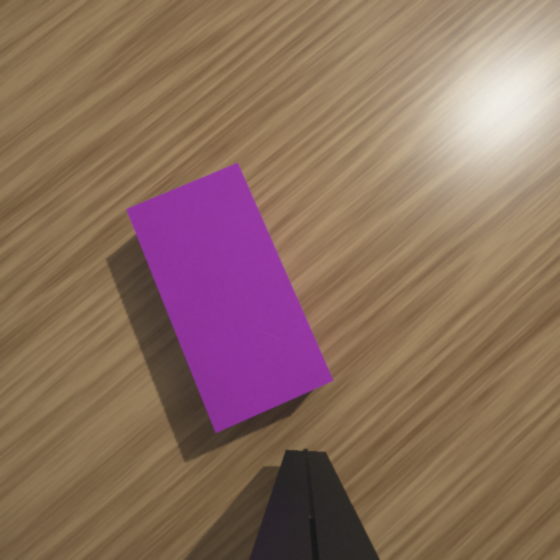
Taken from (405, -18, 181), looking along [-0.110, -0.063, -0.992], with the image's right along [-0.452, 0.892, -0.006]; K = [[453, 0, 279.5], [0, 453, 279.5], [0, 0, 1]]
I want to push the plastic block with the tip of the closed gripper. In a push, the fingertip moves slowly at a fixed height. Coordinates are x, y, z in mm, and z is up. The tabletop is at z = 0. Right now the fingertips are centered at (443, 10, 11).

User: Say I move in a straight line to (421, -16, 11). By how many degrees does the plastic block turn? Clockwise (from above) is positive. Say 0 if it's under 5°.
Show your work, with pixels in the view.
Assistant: The push goes from (304, 469) to (266, 378).
In the view, it goes mostly up.
The center of mass is at (231, 295).
The push's line passes through the center of mass.
Pushing up, through the center of mass, slides it with almost no turn.
Answer: 0

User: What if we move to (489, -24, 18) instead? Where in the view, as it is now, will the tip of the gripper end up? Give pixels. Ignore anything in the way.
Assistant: (152, 555)
